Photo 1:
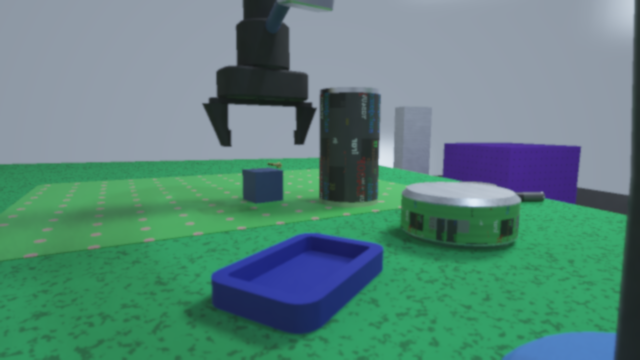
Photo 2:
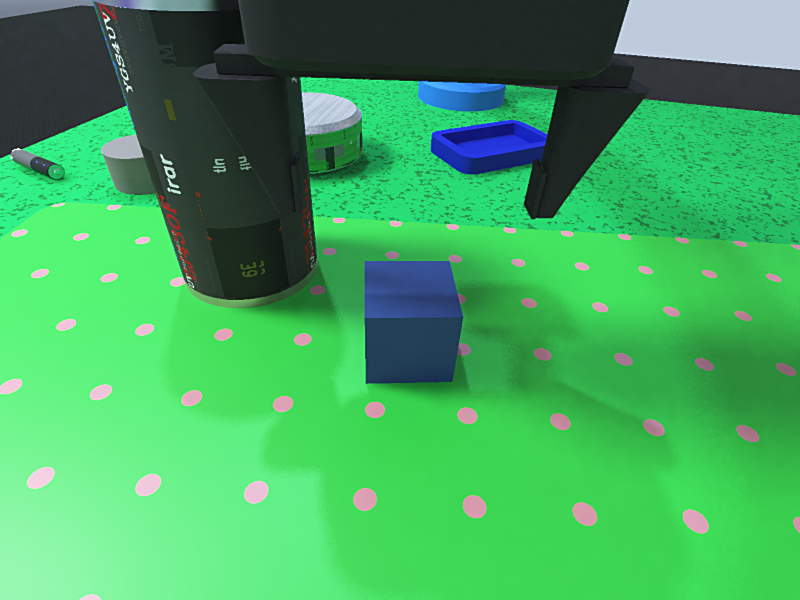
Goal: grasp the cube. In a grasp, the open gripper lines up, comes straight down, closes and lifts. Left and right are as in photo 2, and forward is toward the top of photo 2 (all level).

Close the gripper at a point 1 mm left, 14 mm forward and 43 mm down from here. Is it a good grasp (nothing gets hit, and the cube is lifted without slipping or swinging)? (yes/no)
no
